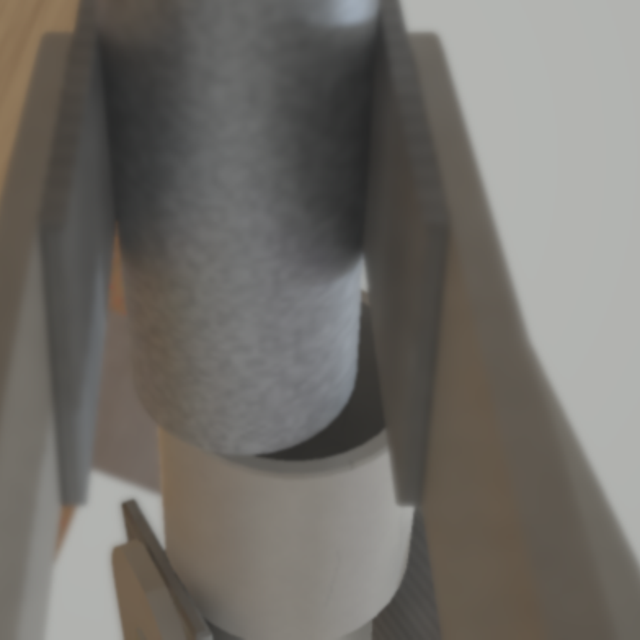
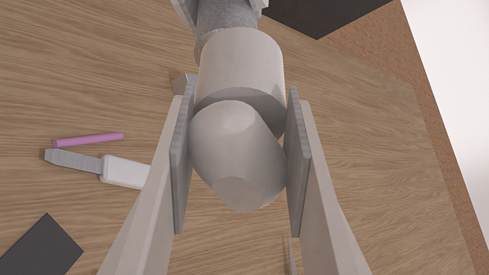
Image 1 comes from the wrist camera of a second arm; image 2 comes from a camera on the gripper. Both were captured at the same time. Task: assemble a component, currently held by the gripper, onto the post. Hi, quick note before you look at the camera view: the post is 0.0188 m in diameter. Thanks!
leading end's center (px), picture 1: (291, 366)
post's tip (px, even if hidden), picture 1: (243, 378)
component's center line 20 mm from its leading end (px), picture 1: (287, 509)
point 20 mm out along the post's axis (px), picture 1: (246, 516)
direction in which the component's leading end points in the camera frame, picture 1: [-0.01, -0.77, -0.64]
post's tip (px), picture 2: (226, 59)
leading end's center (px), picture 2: (241, 61)
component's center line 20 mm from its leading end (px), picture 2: (240, 110)
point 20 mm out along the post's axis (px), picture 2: (225, 109)
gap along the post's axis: 0.6 mm
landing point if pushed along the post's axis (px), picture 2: (241, 60)
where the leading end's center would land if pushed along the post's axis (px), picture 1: (291, 361)
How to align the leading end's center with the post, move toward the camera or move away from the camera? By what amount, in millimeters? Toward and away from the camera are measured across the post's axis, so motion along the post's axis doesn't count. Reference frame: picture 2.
toward, 0.1 mm
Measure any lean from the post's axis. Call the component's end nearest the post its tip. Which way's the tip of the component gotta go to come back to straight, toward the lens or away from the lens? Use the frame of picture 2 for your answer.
Toward
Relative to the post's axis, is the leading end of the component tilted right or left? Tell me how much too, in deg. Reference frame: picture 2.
right, 1°
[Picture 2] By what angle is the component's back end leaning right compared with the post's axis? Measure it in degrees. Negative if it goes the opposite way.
-1
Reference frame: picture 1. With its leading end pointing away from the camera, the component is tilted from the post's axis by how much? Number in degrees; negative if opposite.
+2
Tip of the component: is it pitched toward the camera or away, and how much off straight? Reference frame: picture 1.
Away, 2°
